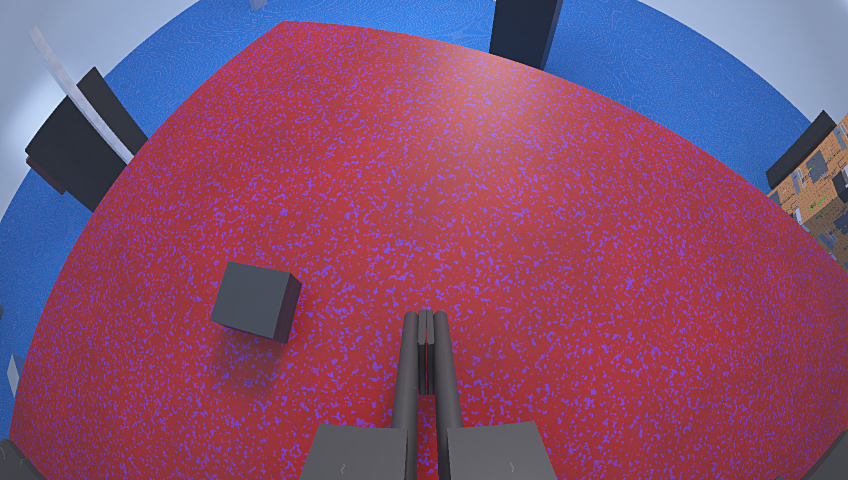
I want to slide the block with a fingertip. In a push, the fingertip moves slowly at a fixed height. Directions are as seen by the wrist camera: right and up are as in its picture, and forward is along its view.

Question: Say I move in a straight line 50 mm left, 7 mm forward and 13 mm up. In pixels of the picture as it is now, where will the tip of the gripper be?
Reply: (286, 287)

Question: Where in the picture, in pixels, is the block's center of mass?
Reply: (255, 302)

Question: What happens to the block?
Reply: It slides, and turns counterclockwise by about 10° (seen from above).

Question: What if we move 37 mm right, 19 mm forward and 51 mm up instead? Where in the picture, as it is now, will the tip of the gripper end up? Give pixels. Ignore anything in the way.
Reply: (521, 187)
